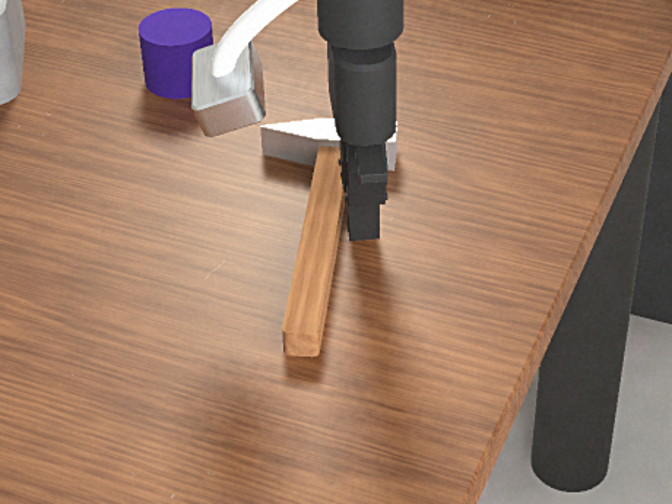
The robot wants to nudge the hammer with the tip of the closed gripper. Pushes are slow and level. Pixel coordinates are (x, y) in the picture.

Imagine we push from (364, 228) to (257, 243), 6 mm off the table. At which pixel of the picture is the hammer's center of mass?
(339, 154)

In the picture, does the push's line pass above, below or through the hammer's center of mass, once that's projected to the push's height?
Below it

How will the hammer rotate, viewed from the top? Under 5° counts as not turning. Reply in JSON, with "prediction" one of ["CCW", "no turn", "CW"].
{"prediction": "CW"}
